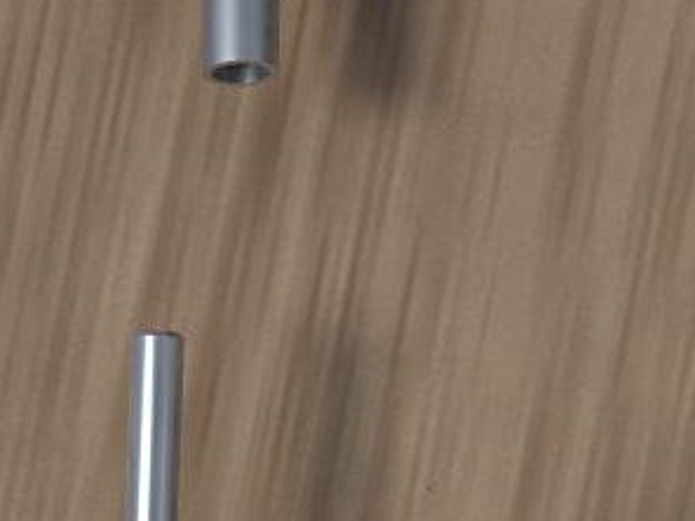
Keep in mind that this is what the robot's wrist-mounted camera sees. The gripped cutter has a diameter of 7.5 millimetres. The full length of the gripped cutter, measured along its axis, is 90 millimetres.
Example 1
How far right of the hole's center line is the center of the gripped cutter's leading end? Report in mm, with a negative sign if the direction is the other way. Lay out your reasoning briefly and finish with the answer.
Leading end at [158, 332], hole at [240, 73]
Gap along the axis ≈ 38.2 mm
Pushed straight in, it lands at [158, 60]
Its miss has a component of 81.8 px left
Scale that way ≈ 7.01 px/mm
Offset = 81.8 / 7.01 = 11.7 mm
=> -11.7
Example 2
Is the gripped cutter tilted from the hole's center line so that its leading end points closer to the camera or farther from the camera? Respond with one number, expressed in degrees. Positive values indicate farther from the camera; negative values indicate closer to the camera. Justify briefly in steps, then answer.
If it were straight, the gripped cutter would be seen about 84° from end-on
It's seen about 86° from end-on
Its tail end leans 86 - 84 = 2° farther from the camera, so its leading end points closer to the camera
=> -2
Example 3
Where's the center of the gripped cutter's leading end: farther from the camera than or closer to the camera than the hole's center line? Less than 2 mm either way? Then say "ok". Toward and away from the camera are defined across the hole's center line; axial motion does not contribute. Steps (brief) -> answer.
Leading end at [158, 332], hole at [240, 73]
Gap along the axis ≈ 38.2 mm
Pushed straight in, it lands at [158, 60]
Its miss has a component of 15.2 px closer to the camera
Scale that way ≈ 2.4 px/mm
Offset = 15.2 / 2.4 = 6.3 mm
=> closer
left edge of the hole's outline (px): [210, 74]
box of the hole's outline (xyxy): [210, 63, 269, 83]
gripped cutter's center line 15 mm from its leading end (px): [154, 438]
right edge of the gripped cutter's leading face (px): [179, 332]
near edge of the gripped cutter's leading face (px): [157, 330]
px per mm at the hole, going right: 6.9
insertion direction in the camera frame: [0.00, -1.00, 0.00]
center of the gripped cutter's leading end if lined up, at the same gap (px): [240, 336]
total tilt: 3 deg
